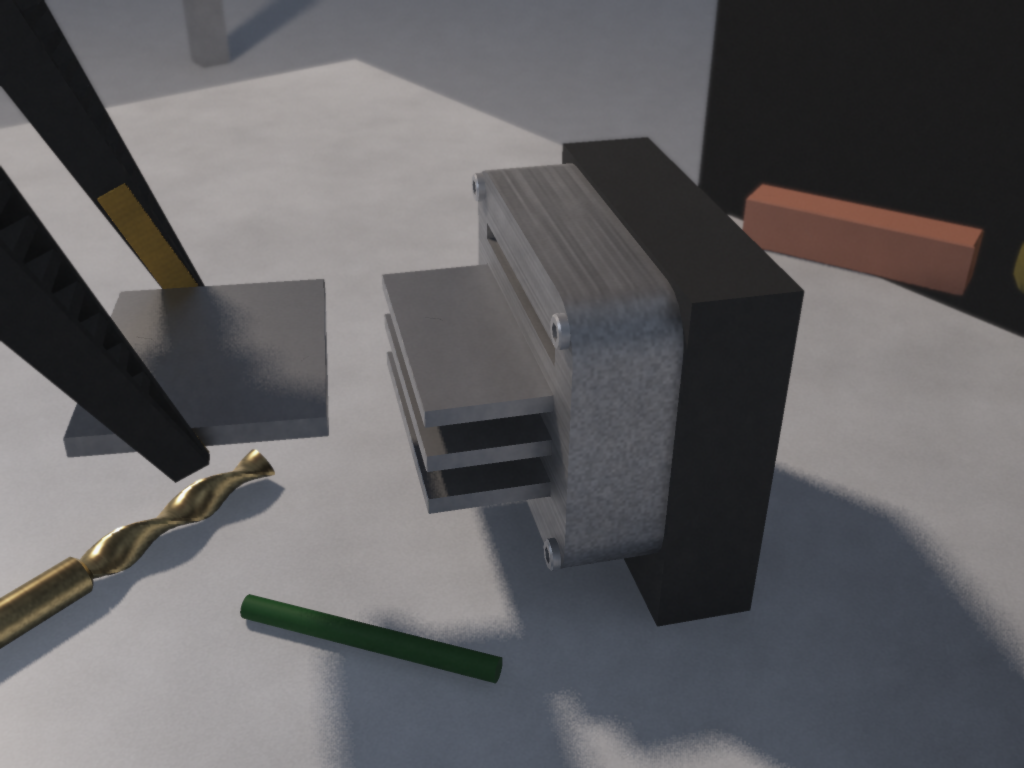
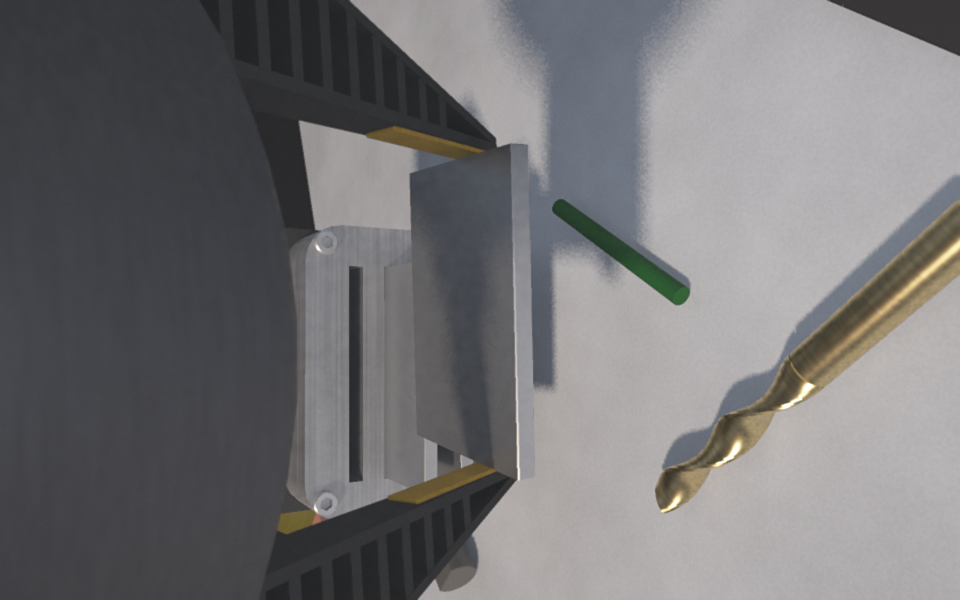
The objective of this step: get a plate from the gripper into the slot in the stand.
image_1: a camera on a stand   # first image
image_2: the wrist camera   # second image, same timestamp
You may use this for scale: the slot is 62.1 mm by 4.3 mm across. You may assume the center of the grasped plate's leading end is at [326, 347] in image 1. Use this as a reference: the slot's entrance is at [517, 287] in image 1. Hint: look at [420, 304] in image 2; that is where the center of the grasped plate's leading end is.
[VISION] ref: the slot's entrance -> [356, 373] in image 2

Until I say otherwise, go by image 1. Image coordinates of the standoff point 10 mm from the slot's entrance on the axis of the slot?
[472, 291]
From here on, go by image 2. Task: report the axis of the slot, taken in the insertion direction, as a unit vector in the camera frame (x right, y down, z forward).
[-0.51, 0.05, 0.86]
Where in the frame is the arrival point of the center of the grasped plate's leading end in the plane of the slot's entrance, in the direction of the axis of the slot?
[355, 311]
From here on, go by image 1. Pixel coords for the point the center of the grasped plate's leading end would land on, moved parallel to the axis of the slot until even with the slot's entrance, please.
[538, 324]
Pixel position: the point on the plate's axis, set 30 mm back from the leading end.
[170, 359]
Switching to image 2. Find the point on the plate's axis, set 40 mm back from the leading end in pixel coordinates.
[512, 312]
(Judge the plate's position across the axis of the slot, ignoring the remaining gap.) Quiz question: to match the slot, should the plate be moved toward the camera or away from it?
Away from it
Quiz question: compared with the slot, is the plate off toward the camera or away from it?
Toward it
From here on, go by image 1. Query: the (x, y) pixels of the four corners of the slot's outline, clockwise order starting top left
[486, 222], [555, 348], [554, 366], [486, 238]
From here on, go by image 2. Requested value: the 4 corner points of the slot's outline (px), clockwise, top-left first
[349, 265], [363, 266], [363, 481], [349, 482]
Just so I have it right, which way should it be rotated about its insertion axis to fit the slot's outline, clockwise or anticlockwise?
Clockwise
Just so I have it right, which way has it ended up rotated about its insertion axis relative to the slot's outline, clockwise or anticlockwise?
Anticlockwise
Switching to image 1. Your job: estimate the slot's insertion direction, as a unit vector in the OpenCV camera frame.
[0.97, -0.12, 0.20]
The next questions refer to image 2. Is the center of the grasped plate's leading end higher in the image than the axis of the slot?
Yes
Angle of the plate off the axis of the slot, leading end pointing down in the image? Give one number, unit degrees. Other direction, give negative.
-4
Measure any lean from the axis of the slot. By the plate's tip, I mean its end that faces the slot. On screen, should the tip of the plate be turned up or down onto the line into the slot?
down
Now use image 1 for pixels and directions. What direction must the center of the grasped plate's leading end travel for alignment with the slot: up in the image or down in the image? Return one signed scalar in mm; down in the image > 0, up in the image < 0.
-8
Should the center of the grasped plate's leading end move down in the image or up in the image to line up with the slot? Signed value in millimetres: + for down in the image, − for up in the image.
-8
